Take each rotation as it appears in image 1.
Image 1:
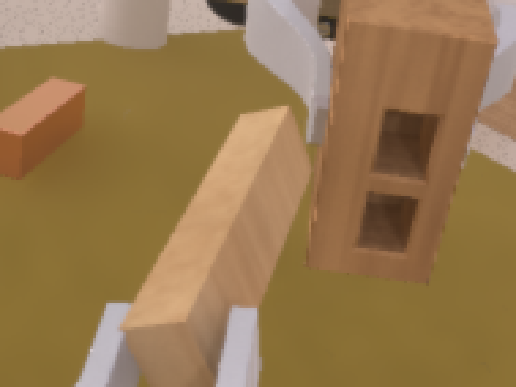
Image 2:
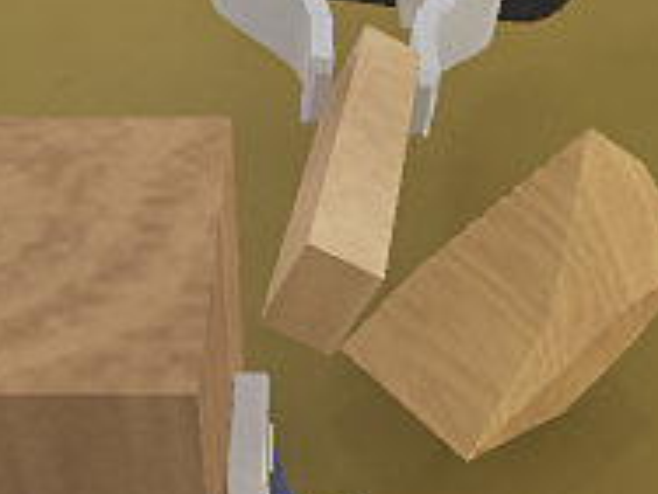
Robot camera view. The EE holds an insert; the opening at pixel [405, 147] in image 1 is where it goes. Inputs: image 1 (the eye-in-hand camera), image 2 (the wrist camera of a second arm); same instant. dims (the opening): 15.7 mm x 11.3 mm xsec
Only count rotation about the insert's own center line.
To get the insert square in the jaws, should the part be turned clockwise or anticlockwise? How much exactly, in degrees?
18.3 degrees clockwise
